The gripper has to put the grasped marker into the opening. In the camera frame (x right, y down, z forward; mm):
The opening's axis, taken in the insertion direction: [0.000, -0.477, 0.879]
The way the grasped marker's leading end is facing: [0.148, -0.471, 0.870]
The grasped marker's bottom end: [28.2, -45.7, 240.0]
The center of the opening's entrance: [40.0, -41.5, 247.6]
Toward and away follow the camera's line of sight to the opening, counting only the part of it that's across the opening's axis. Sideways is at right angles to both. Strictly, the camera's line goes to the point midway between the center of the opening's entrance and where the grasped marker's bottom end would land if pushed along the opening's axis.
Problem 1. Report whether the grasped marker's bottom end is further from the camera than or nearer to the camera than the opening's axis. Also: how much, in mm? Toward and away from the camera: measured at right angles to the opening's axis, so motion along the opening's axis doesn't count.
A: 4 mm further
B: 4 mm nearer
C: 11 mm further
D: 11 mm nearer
D
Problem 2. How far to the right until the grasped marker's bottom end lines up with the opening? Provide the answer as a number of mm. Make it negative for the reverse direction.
8
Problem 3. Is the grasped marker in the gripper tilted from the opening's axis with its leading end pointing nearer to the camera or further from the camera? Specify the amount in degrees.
further, 3°
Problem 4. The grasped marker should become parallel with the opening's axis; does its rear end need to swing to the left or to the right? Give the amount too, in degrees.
right, 8°
